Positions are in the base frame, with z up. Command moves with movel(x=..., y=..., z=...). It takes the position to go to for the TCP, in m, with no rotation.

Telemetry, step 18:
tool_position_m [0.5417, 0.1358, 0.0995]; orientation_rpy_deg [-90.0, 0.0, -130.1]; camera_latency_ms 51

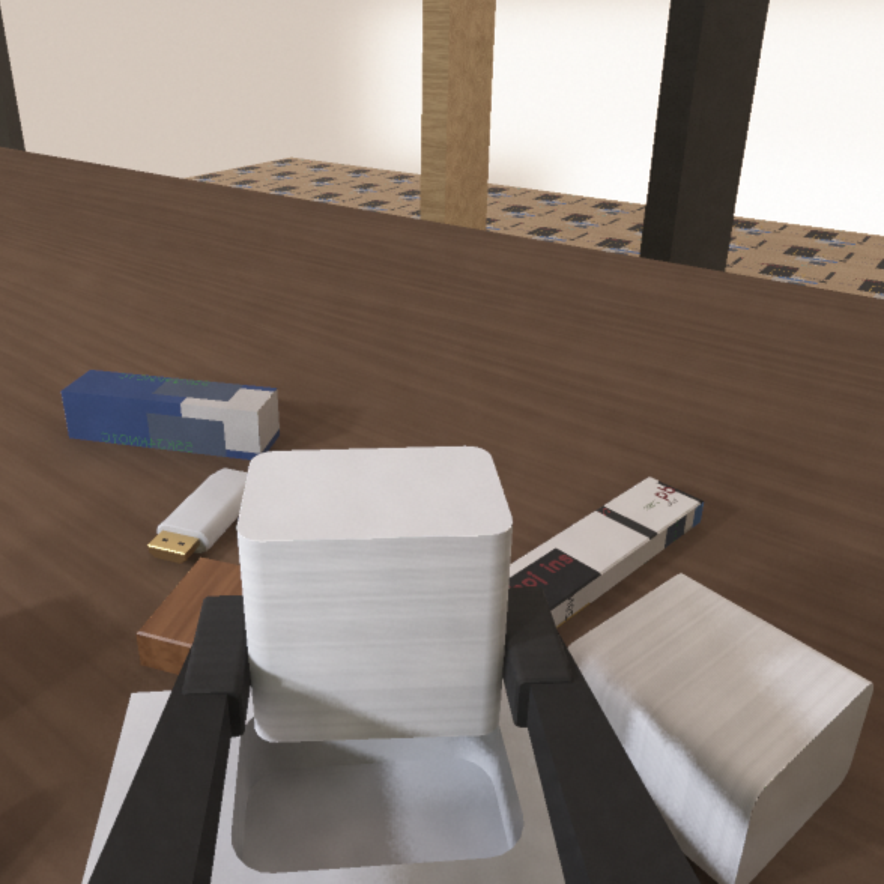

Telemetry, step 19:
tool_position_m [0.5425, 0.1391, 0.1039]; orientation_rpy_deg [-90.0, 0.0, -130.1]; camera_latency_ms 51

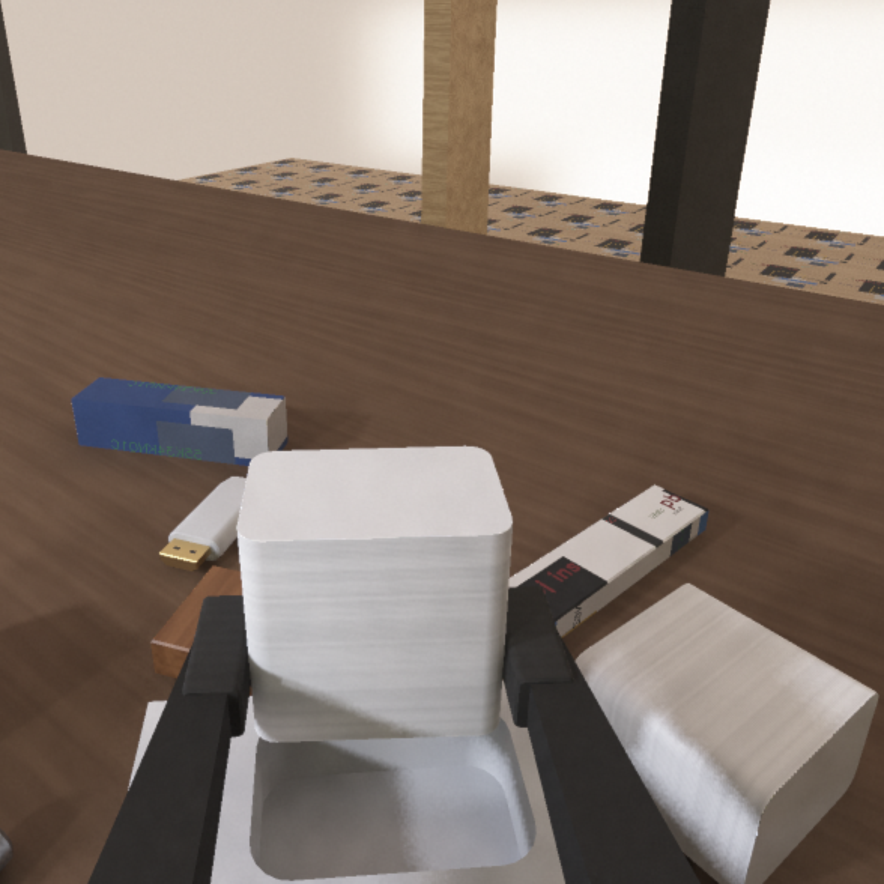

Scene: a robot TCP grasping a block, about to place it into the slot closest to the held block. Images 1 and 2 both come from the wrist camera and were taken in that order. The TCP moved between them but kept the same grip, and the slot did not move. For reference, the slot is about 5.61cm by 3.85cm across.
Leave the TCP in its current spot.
movel(x=0.5425, y=0.1391, z=0.1039)
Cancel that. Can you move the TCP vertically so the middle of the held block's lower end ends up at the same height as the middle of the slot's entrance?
movel(x=0.5425, y=0.1391, z=0.0848)
